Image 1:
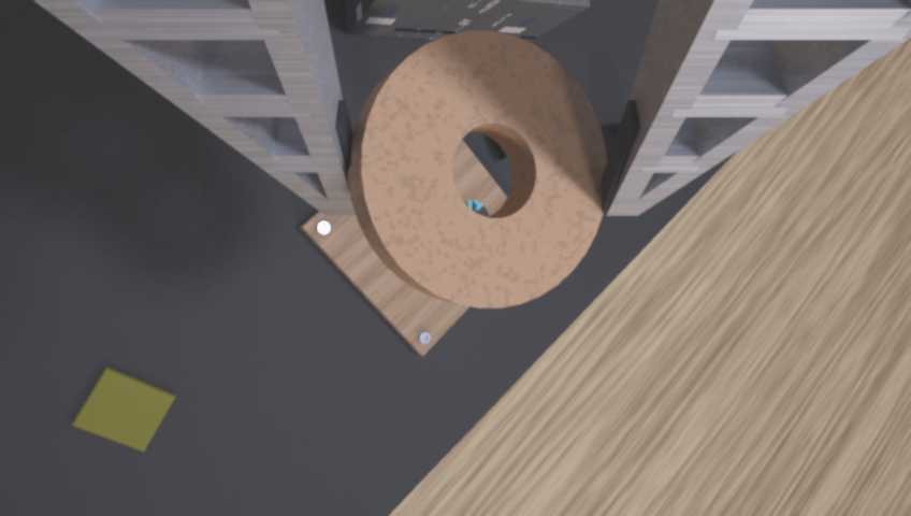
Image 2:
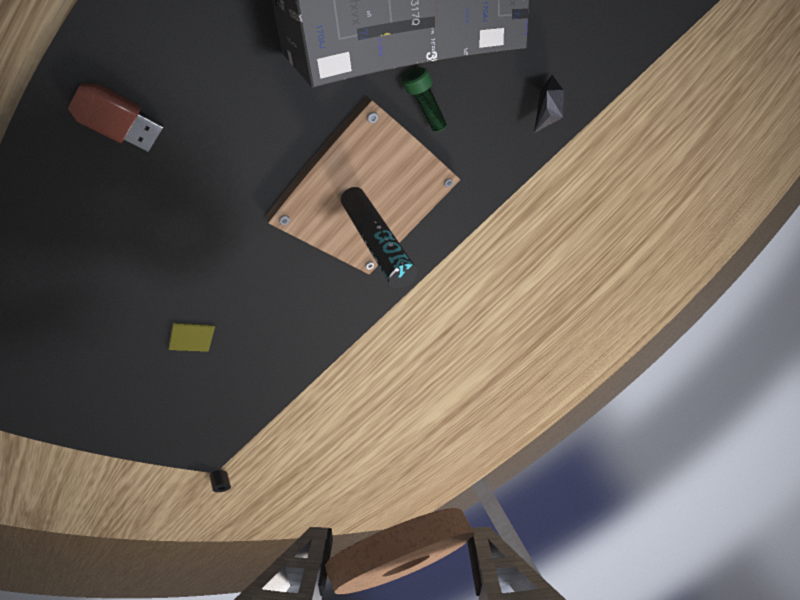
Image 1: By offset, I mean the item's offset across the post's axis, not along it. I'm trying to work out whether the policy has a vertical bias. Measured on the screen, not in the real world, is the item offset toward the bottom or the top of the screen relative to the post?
Top
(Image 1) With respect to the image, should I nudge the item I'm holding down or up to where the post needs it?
down
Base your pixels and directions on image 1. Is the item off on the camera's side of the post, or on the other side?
the camera's side
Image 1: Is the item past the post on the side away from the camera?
No
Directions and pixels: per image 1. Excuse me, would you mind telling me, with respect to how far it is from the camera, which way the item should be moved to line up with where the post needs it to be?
Farther from the camera
